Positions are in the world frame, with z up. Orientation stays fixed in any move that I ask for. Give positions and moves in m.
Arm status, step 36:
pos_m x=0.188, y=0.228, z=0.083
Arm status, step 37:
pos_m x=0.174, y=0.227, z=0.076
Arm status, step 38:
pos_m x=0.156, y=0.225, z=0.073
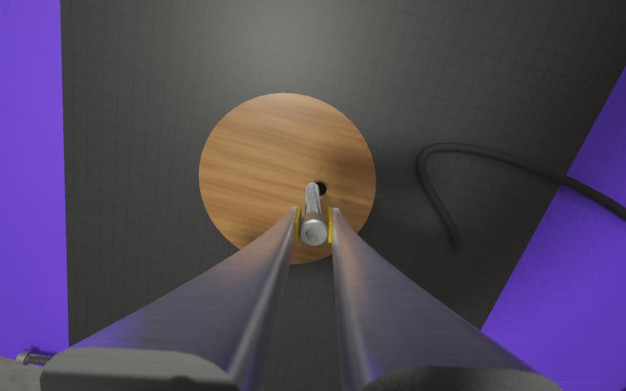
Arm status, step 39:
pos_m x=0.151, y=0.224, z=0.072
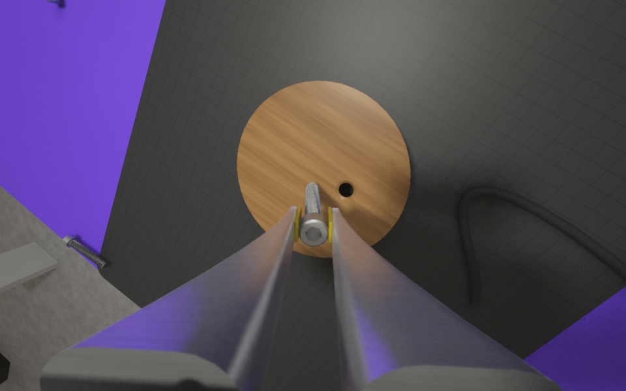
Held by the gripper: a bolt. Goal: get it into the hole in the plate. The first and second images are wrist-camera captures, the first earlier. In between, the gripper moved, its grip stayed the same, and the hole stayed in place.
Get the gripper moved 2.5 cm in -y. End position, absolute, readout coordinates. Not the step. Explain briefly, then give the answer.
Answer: Now at x=0.151, y=0.224, z=0.072
Move by x=0.000, y=-0.025, z=0.000
x: 0.151 + 0.000 = 0.151
y: 0.224 - 0.025 = 0.199
z: 0.072 + 0.000 = 0.072
Answer: x=0.151, y=0.199, z=0.072
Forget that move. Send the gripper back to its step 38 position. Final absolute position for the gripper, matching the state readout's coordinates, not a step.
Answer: x=0.156, y=0.225, z=0.073
